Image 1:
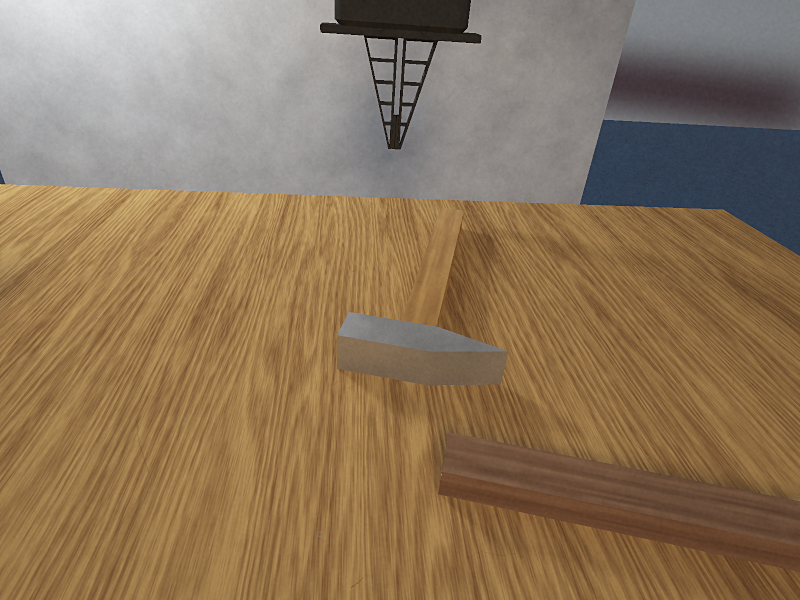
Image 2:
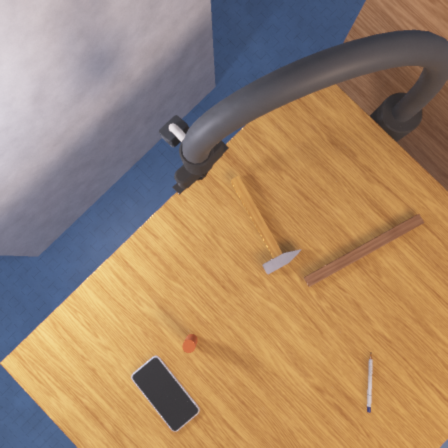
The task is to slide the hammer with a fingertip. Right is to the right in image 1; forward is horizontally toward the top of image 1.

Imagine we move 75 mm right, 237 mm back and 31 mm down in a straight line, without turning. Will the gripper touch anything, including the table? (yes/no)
no
